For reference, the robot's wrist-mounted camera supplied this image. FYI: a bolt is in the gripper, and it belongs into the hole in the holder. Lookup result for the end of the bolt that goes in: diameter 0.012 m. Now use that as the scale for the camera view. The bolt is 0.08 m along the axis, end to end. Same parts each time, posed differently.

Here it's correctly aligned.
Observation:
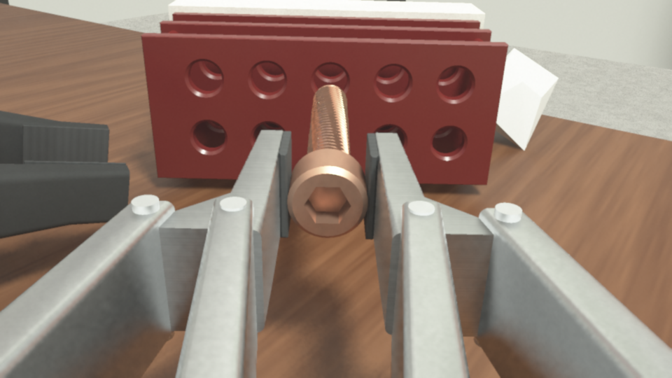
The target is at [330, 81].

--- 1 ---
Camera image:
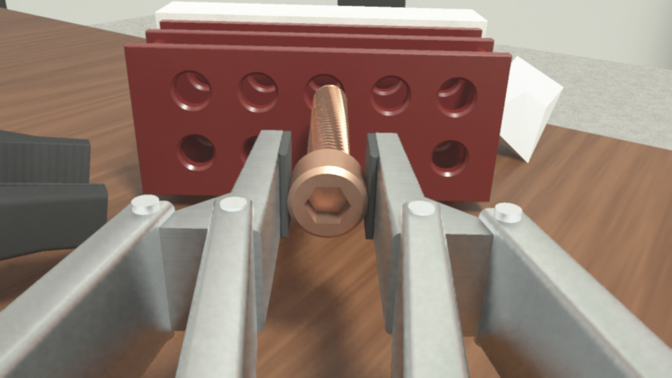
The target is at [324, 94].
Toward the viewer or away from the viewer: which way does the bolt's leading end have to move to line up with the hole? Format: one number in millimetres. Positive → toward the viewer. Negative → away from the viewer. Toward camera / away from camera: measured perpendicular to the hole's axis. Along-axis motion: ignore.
-0.9
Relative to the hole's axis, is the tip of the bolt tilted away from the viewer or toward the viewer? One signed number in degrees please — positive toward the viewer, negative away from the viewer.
0.0
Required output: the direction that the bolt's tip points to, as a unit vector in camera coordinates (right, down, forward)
[0.00, -0.44, 0.90]

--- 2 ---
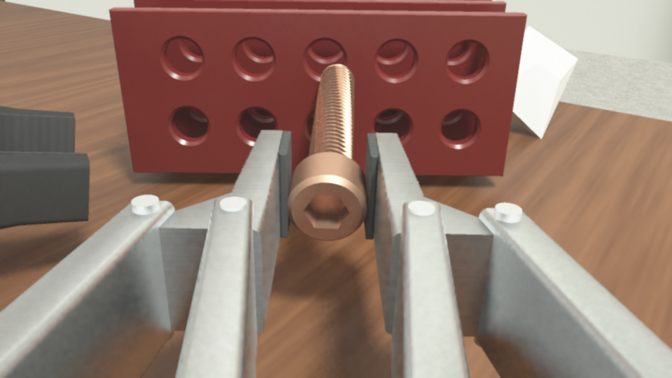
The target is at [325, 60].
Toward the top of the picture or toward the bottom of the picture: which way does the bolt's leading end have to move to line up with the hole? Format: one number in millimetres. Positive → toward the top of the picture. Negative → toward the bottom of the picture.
6.4
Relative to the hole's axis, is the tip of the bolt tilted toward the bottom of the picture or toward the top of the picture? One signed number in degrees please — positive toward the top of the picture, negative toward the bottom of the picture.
6.8
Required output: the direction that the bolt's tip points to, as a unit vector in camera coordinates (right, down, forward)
[0.03, -0.54, 0.84]

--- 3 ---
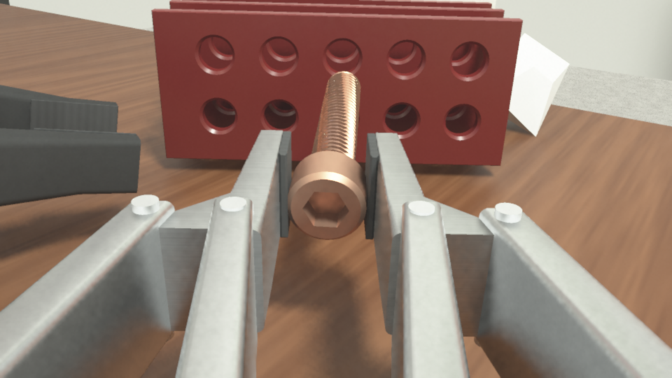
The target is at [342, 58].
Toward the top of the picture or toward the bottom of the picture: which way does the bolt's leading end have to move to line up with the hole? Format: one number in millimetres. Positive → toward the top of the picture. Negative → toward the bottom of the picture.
4.5
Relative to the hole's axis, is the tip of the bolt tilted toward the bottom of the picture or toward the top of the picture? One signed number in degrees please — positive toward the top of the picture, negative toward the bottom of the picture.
5.7
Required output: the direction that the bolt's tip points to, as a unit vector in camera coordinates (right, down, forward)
[0.06, -0.50, 0.86]

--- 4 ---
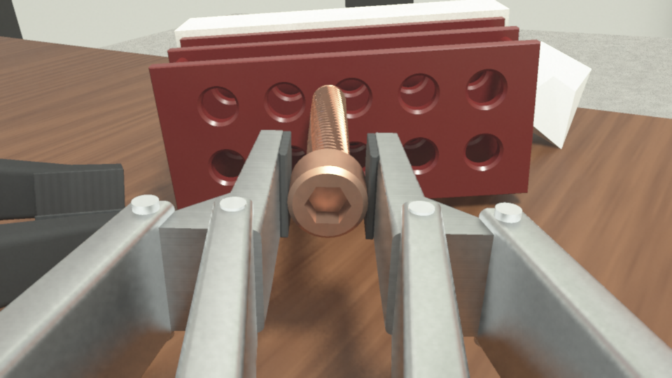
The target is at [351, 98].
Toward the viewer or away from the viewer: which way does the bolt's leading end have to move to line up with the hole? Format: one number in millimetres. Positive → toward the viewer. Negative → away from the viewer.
-1.8
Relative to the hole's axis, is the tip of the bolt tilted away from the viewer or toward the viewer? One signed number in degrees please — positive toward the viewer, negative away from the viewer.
0.0
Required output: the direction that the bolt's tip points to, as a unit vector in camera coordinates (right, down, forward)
[-0.01, -0.44, 0.90]

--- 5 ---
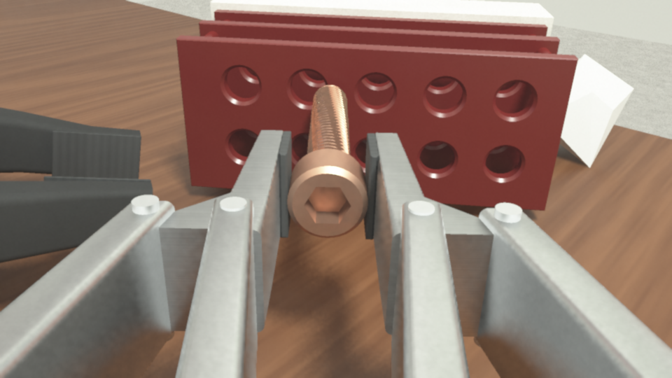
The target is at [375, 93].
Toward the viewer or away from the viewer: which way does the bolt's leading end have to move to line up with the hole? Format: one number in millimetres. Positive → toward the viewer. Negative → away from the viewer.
4.4
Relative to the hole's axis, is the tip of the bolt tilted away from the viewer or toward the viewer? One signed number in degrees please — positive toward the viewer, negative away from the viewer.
-3.2
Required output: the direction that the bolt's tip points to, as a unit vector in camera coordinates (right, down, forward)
[0.00, -0.44, 0.90]

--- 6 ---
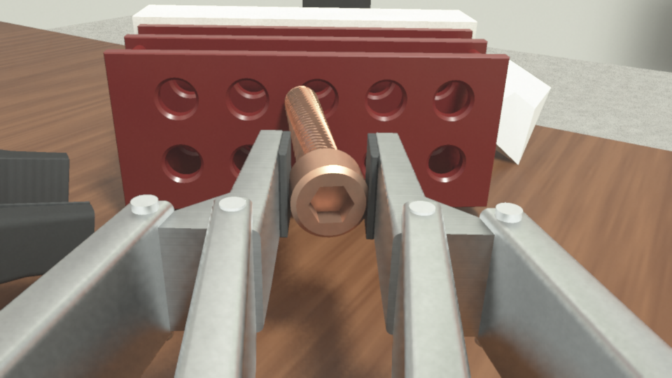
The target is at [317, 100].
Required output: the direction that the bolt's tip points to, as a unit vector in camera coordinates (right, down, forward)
[-0.14, -0.43, 0.89]

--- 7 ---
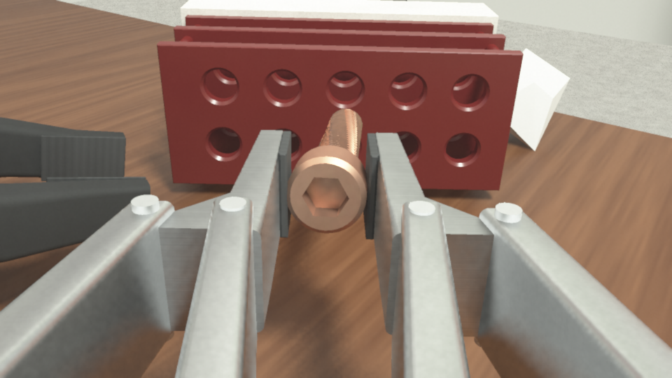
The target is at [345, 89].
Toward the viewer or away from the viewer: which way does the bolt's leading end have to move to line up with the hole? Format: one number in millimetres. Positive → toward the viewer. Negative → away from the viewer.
4.5
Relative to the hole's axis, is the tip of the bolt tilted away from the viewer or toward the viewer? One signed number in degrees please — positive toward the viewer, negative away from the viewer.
-10.2
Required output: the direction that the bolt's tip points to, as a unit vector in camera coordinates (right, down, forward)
[0.07, -0.31, 0.95]
